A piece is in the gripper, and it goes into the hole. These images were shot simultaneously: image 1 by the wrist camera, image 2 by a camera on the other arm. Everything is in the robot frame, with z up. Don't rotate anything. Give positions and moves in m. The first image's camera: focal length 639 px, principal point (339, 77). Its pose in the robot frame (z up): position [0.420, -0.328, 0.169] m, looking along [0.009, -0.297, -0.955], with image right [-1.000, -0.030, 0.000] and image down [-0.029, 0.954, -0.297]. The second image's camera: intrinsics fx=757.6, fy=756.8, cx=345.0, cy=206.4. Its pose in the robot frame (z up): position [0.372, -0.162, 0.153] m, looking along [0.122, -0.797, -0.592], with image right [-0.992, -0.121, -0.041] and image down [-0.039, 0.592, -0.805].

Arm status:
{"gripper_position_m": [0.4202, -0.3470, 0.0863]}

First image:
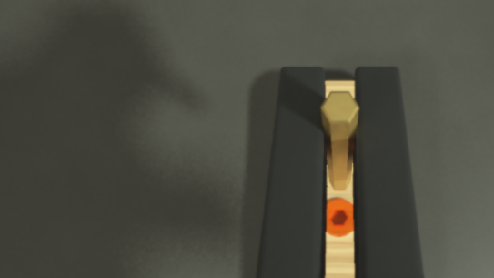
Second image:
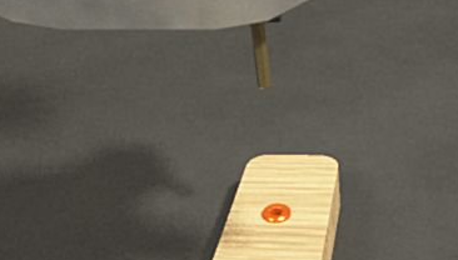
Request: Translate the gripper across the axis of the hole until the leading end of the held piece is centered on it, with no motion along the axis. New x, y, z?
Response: [0.4204, -0.3445, 0.0863]
